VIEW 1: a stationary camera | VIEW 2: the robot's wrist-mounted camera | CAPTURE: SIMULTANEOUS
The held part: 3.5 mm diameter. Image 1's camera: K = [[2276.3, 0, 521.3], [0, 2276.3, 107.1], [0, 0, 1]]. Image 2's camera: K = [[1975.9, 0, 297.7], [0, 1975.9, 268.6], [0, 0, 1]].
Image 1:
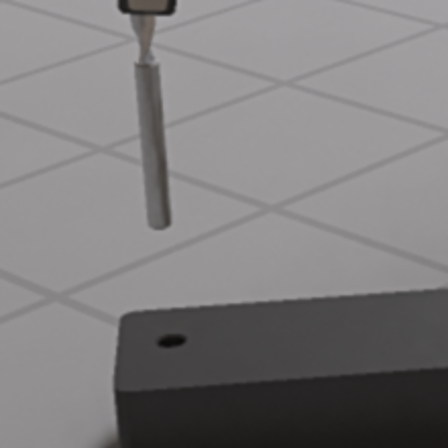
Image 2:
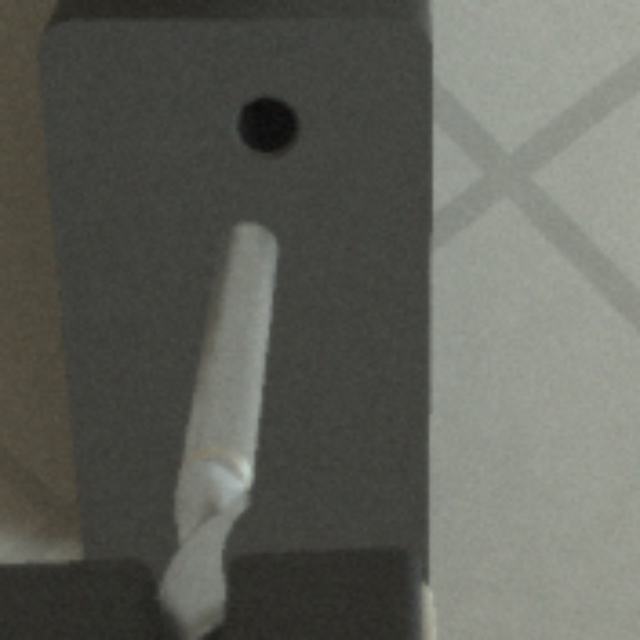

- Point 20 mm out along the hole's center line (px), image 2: [246, 267]
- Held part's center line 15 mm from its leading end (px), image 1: [151, 125]
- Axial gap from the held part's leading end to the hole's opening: 17.7 mm
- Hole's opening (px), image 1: [171, 340]
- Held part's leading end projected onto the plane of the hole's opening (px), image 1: [170, 340]

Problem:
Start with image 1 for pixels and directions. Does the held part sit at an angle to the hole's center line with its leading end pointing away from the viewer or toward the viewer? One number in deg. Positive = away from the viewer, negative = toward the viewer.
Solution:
0
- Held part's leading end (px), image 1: [160, 226]
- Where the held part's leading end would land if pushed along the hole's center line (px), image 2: [265, 125]
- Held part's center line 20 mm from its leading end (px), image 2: [222, 430]
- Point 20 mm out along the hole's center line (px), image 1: [160, 211]
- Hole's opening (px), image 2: [265, 127]
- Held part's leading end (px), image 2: [248, 246]
